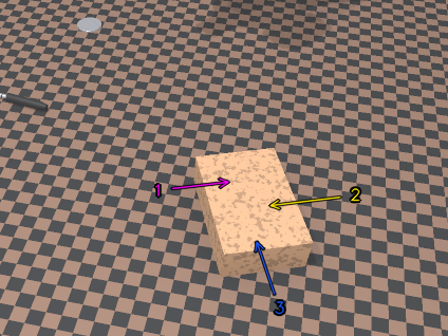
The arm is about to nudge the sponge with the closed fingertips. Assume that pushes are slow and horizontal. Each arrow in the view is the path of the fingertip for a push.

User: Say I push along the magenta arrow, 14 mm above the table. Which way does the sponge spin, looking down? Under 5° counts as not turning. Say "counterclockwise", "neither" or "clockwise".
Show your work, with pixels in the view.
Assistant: The push goes from (172, 188) to (228, 182).
In the view, it goes mostly right.
The center of mass is at (248, 209).
The push's line passes above the center of mass.
Pushing right, above the center of mass, turns it clockwise.
Answer: clockwise
